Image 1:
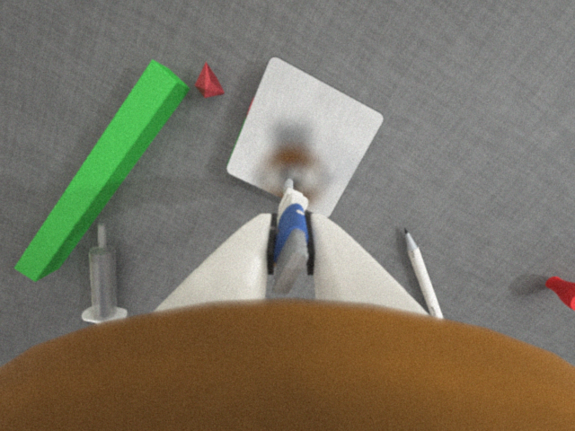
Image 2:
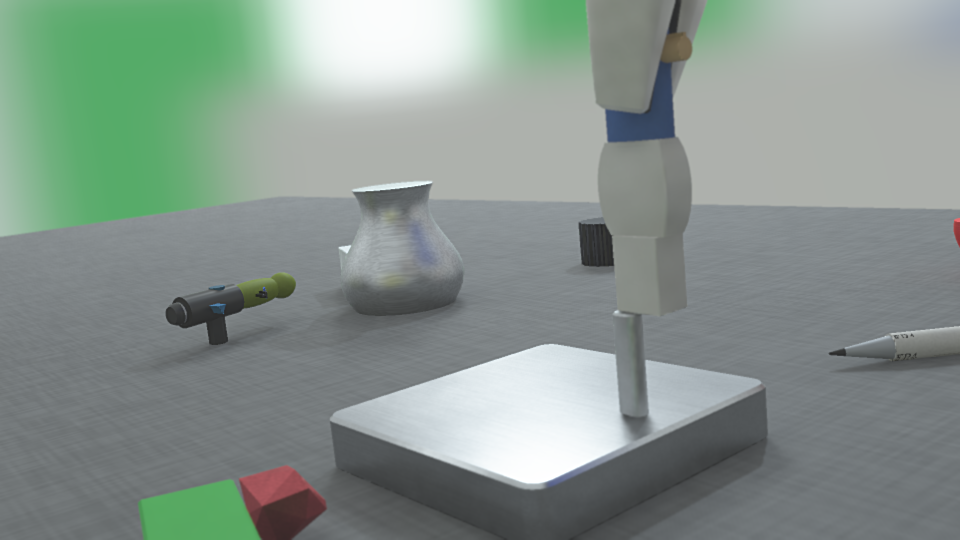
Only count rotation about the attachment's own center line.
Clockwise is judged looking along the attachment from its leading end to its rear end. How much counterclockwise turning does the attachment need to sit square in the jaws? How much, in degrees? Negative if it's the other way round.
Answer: -25.7
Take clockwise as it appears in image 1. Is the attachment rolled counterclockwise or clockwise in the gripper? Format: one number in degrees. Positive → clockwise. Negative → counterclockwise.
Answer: 25.7
